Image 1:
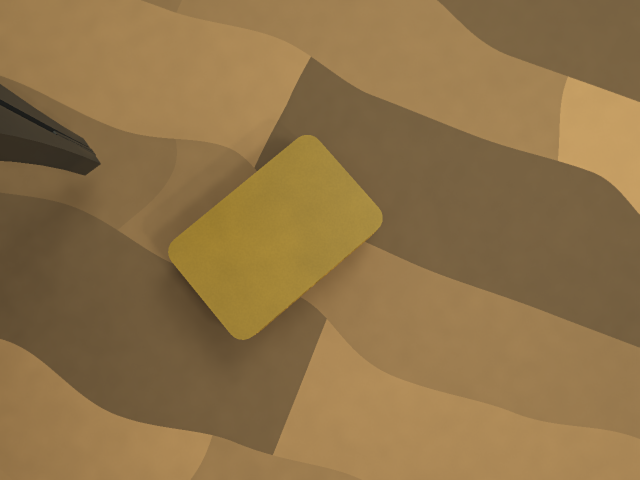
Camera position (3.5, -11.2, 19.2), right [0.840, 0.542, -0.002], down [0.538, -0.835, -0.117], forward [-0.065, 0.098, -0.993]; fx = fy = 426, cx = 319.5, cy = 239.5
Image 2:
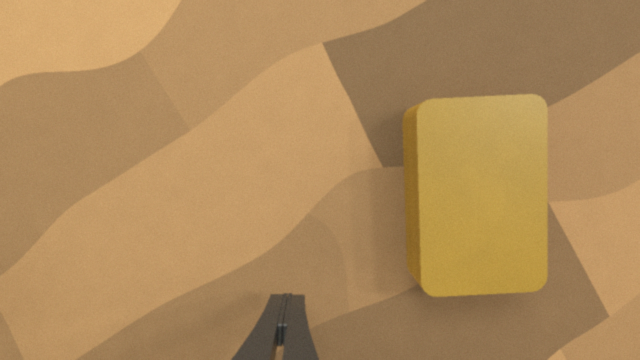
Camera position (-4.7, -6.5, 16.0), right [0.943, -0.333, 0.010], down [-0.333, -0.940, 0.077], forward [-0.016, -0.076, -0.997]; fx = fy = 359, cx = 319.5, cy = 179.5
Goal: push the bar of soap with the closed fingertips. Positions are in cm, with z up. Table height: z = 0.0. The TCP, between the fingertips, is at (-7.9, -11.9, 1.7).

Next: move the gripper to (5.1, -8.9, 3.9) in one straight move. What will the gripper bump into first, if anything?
Nothing

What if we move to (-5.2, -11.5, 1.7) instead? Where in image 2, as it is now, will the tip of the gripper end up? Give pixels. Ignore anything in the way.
(347, 273)

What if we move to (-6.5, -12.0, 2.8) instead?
(323, 306)
